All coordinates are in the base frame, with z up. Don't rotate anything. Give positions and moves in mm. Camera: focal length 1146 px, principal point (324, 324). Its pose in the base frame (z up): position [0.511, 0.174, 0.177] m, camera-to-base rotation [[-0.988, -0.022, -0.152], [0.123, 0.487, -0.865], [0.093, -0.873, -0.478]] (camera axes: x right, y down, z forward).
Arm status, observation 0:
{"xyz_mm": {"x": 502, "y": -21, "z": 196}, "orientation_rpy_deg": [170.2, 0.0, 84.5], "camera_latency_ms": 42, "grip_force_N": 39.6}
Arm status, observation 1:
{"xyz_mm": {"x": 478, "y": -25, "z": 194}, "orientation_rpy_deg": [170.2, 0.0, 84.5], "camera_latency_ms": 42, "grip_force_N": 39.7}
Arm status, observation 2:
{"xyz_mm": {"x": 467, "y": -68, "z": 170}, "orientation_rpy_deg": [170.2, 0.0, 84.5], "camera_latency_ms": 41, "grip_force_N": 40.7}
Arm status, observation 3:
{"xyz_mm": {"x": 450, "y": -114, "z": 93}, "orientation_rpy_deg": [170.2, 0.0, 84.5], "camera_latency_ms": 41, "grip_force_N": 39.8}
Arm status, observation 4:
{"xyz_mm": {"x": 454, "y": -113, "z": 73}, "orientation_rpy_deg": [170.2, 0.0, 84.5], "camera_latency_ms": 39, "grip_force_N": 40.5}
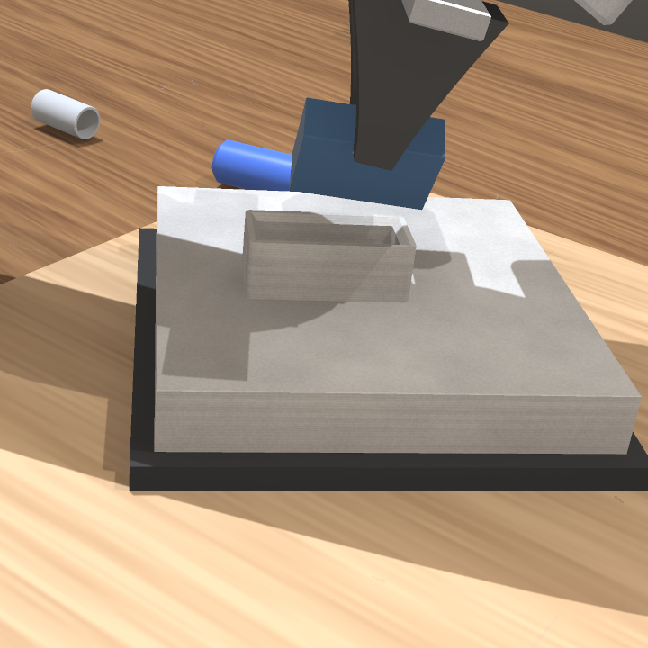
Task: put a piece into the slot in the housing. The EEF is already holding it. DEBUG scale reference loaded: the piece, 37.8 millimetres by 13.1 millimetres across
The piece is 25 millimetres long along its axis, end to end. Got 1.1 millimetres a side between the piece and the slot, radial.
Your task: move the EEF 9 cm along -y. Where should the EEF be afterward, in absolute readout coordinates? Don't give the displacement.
{"x": 454, "y": -203, "z": 73}
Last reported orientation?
[170.2, 0.0, 84.5]
